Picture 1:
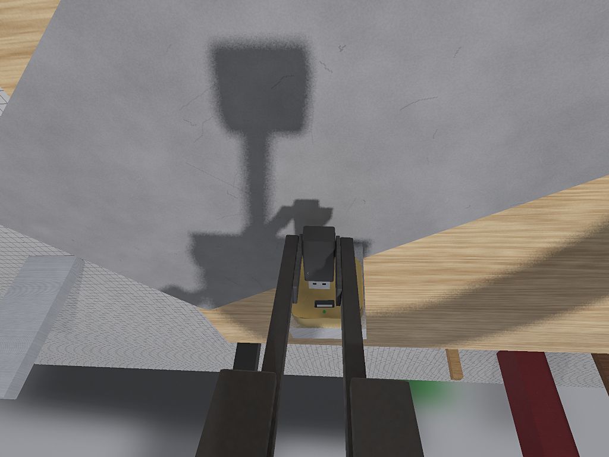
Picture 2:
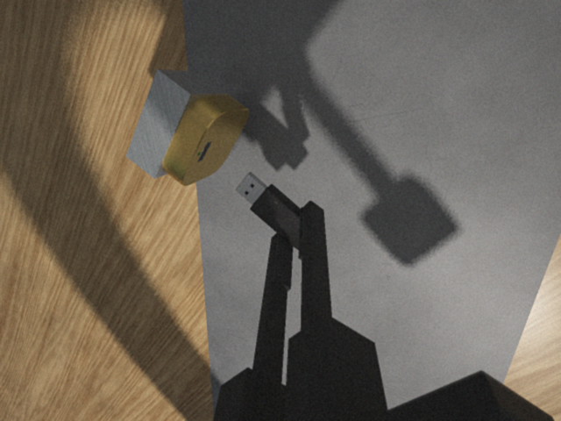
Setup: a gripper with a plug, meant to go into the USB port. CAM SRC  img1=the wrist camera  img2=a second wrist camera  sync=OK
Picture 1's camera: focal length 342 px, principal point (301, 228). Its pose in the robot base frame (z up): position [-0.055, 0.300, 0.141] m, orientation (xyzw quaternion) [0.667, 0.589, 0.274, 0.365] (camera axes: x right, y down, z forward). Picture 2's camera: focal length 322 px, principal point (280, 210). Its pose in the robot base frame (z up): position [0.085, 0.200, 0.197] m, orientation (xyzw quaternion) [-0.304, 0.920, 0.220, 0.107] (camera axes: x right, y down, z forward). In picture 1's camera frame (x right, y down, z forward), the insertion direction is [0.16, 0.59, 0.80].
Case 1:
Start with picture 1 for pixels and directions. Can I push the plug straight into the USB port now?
Not yet. Swing the plug's tail end 7° to the left and 2° nearer to the camera, pivoting on its tip. Then slide it straight in.
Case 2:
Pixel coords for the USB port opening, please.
(324, 303)
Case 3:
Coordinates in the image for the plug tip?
(319, 285)
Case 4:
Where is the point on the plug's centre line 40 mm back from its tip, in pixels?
(318, 242)
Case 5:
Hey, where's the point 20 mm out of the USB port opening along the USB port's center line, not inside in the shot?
(320, 289)
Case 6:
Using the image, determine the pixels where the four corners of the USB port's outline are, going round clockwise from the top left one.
(314, 300), (334, 300), (334, 307), (314, 307)
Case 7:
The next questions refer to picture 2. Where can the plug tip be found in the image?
(242, 180)
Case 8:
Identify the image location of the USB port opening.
(204, 151)
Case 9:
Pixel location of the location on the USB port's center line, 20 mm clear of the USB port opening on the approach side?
(234, 175)
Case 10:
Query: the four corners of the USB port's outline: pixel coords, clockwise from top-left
(206, 142), (212, 141), (202, 160), (197, 162)
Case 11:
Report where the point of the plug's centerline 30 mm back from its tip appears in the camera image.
(286, 218)
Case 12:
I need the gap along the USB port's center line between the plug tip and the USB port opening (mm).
25.0 mm
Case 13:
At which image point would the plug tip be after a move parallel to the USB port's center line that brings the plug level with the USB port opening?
(204, 151)
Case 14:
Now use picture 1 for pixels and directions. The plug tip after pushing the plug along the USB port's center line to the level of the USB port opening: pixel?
(324, 303)
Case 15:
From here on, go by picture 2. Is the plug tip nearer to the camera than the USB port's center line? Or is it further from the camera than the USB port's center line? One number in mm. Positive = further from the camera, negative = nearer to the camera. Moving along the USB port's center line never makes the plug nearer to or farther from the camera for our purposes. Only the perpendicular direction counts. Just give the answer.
-0.1
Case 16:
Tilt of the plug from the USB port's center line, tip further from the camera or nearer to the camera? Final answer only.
nearer
